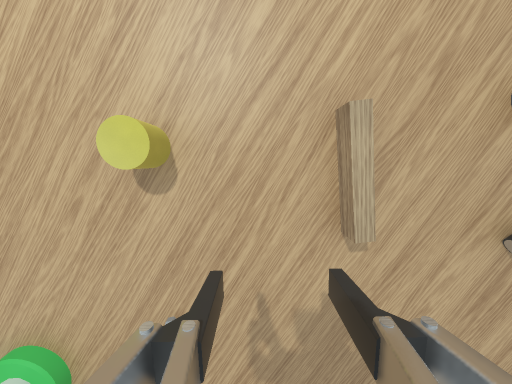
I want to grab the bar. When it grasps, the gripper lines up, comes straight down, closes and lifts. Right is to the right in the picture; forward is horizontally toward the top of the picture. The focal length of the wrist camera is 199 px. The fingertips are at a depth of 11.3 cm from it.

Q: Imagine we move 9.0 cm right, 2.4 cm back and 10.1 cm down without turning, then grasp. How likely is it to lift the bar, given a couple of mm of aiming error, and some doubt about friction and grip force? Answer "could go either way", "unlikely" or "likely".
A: unlikely

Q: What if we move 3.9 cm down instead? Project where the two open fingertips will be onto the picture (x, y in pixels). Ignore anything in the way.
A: (231, 253) and (310, 251)

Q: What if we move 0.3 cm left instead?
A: (218, 284) and (323, 282)

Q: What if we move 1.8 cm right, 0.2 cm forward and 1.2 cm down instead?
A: (254, 269) and (349, 267)

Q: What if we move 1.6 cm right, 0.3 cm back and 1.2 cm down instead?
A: (252, 277) and (346, 276)

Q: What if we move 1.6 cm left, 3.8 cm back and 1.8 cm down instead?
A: (205, 319) and (292, 318)

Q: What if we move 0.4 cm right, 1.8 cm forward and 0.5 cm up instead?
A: (227, 258) and (340, 256)

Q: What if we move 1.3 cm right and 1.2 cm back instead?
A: (246, 303) and (349, 301)
